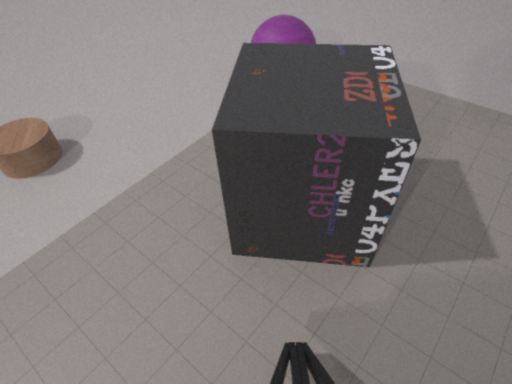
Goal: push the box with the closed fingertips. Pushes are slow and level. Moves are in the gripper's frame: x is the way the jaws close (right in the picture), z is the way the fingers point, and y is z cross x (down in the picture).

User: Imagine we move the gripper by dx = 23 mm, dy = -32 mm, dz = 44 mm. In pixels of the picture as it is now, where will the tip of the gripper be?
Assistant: (333, 231)

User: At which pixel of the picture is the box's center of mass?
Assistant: (306, 156)

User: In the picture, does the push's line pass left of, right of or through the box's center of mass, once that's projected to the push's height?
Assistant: Right of it

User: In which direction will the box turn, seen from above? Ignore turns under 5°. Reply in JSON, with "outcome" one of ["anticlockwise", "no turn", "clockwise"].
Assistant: {"outcome": "anticlockwise"}

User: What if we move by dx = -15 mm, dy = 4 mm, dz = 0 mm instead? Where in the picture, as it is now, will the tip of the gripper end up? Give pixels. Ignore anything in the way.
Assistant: (255, 358)

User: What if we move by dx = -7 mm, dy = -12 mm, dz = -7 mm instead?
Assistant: (277, 330)
